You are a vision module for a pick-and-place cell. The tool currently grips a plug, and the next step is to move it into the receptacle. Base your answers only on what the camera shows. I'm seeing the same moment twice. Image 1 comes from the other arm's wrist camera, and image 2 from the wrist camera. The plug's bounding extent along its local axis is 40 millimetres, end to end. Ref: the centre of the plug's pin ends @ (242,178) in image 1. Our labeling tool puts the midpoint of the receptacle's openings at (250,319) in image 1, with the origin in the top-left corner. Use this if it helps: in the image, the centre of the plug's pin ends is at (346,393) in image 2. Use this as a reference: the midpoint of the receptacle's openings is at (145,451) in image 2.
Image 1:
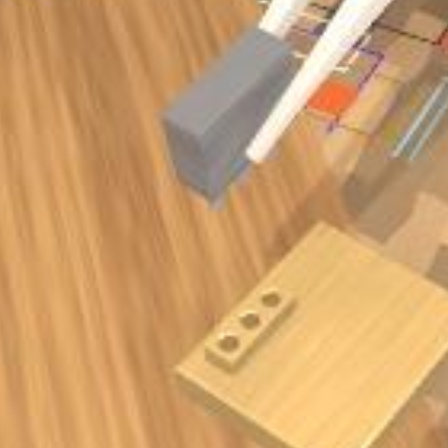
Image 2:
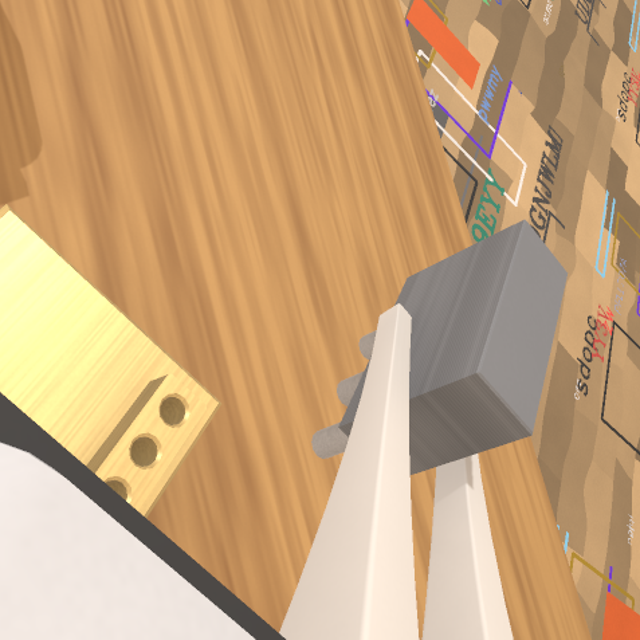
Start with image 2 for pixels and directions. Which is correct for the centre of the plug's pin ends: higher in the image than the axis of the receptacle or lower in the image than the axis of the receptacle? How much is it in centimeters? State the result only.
0.00 cm
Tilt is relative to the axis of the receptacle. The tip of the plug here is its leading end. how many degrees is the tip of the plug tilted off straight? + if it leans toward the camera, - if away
+5°
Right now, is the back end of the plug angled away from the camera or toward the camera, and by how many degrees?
Away from the camera, 5 degrees
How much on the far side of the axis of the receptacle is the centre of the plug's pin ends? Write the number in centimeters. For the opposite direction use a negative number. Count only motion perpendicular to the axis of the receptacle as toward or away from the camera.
-0.01
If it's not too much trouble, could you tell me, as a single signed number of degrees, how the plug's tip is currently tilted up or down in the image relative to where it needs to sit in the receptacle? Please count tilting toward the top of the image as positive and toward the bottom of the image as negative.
-5°
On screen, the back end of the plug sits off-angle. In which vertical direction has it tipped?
Up
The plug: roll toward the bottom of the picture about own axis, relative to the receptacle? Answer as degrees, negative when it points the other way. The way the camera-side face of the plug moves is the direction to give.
-1
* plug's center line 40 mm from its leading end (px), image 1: (226,78)
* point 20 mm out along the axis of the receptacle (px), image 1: (248,284)
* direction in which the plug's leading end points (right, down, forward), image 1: [0.11, 0.43, 0.90]
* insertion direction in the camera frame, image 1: [0.04, 0.52, 0.85]
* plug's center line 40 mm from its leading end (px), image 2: (528,317)
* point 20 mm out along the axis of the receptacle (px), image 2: (194,437)
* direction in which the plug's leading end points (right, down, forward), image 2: [-0.75, 0.39, 0.53]
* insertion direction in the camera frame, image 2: [-0.73, 0.30, 0.62]
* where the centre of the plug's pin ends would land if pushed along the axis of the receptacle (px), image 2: (145,451)
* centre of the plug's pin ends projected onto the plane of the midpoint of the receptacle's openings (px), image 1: (250,319)
